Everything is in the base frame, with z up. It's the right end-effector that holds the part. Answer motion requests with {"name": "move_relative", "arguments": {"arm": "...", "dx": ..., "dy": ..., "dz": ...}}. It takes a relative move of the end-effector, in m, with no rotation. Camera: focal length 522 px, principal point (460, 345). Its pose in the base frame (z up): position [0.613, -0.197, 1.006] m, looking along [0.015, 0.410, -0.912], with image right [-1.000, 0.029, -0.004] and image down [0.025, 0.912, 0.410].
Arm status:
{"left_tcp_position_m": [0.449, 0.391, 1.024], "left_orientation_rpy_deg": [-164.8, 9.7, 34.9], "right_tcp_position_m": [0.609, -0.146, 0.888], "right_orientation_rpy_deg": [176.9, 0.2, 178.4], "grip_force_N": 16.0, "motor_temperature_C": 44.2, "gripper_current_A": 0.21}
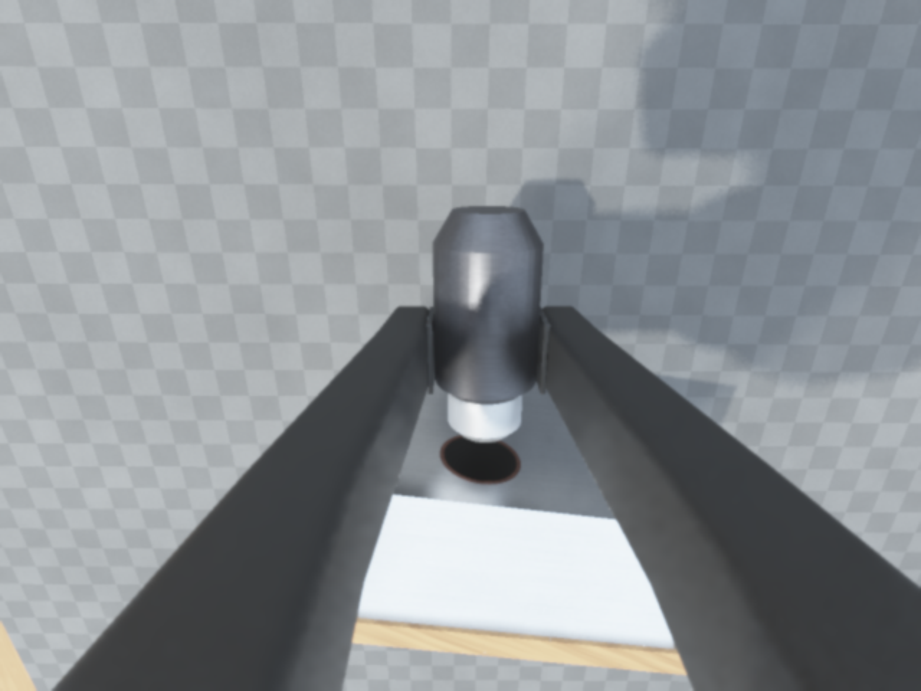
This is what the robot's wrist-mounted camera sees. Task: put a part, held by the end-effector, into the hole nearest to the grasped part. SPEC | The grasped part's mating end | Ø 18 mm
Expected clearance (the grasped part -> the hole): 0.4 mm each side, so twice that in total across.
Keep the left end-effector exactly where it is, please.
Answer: {"name": "move_relative", "arguments": {"arm": "left", "dx": 0.000, "dy": 0.000, "dz": 0.000}}
